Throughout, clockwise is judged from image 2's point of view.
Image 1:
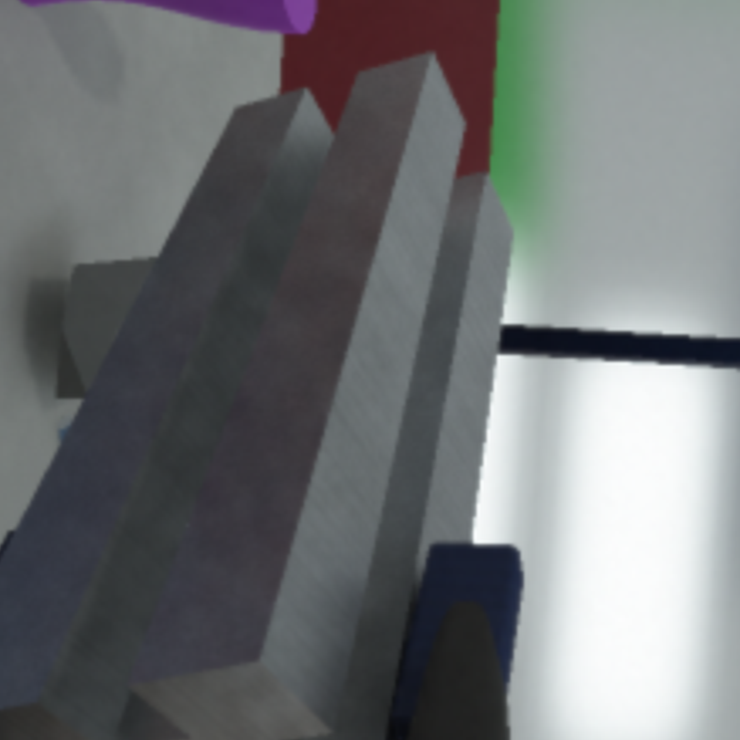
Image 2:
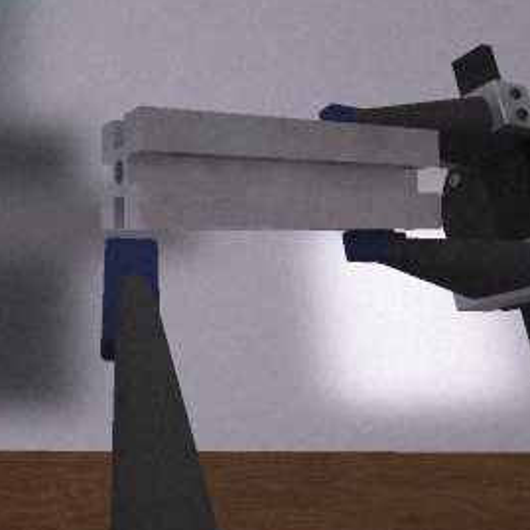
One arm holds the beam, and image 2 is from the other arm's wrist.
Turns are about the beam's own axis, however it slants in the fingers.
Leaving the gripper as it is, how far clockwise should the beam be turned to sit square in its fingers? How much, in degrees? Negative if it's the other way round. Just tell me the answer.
-16
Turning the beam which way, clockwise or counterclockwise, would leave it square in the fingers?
Counterclockwise
